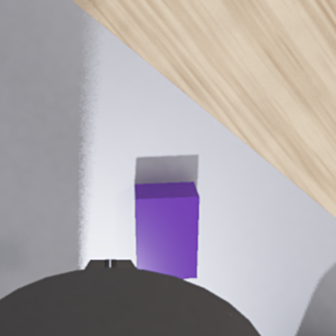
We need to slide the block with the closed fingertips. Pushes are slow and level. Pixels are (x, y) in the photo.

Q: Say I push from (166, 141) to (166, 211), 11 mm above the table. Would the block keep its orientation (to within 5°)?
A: Yes
